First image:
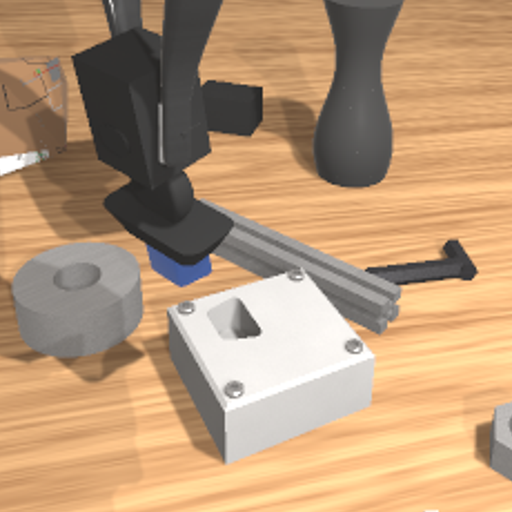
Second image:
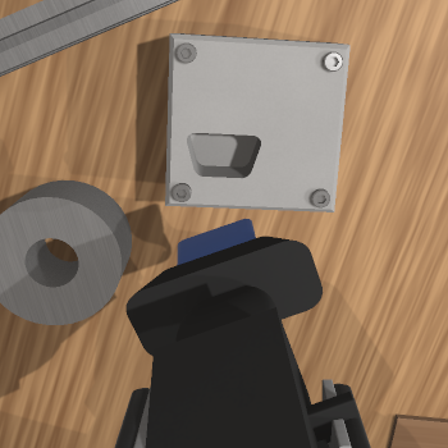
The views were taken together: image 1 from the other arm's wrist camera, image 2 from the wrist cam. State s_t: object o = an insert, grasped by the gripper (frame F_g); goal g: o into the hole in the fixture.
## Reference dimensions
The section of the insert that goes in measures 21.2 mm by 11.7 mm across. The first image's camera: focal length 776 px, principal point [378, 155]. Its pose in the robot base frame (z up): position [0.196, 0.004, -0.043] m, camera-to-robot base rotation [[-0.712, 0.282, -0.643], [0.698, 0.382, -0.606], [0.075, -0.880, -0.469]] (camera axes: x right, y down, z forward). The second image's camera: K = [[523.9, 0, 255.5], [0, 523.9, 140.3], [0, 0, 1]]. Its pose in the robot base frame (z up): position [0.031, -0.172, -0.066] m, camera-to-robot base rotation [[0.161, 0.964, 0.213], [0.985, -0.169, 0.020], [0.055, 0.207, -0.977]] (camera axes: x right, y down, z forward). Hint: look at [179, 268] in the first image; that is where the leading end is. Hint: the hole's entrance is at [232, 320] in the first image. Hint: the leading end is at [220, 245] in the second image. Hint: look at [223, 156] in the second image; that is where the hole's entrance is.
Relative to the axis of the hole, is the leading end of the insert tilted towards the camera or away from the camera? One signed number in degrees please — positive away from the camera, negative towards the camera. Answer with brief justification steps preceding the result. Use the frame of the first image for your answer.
If it were straight, the insert would be seen about 54° from end-on
It's seen about 48° from end-on
Its tail end leans 54 - 48 = 6° towards the camera, so its leading end points away from the camera
=> 6
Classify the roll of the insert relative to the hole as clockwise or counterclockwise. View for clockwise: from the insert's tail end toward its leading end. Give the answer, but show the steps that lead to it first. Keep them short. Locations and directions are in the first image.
Across its leading end, its midline runs from [166, 278] to [191, 259]
Matched to the hole, that would run from [162, 275] to [195, 262]
So it's rolled about 22° counterclockwise
=> counterclockwise
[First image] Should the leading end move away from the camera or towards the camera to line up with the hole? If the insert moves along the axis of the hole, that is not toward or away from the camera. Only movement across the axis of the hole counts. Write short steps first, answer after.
The first image: leading end at [179, 268], hole at [232, 320]
The second image: leading end at [220, 245], hole at [223, 156]
Let g be the gap along the axis, d the offset away from the first image's camera, and s the offset to the right in the first image
s ≈ -17.4 mm
In the first image it looks 17.6 mm out along the axis: 0.77 g + 0.64 d + 0.03 s = 17.6
In the second image it looks -0.3 mm across the axis (right is positive): -0.93 d + 0.36 s = -0.3
Solving: g = 28.9 mm, d = -6.4 mm
=> away
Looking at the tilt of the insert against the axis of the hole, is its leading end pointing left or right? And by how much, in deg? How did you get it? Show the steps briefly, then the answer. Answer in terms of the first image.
Leading end at [179, 268]
50 mm back along its center line: [153, 145]
If it were straight, that would be at [171, 134]
The difference has a component of 18.0 px left
At about 3.48 px/mm, that's 18.0 / 3.48 = 5.2 mm
Its tail end leans asin(5.2 / 50) = 6° that way, so its leading end points right
=> right, 6°
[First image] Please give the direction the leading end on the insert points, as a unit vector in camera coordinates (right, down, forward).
[0.00, 0.81, 0.59]
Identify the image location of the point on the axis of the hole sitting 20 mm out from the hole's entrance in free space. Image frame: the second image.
[223, 172]
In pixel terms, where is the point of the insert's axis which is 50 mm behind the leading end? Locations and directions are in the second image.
[235, 387]
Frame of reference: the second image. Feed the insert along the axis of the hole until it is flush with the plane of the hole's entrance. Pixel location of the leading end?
[221, 210]
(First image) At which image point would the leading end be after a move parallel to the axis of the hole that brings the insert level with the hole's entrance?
[182, 335]
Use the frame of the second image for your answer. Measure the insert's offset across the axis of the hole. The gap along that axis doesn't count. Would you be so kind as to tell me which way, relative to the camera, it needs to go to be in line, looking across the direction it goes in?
Toward the camera
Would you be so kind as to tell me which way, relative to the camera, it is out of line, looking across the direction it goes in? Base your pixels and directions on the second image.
Away from the camera
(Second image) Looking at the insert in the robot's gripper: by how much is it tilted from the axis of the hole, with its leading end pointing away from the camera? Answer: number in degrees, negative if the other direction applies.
-8
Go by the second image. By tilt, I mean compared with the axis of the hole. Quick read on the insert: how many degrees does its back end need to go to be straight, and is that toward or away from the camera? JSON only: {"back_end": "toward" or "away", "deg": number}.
{"back_end": "toward", "deg": 8}
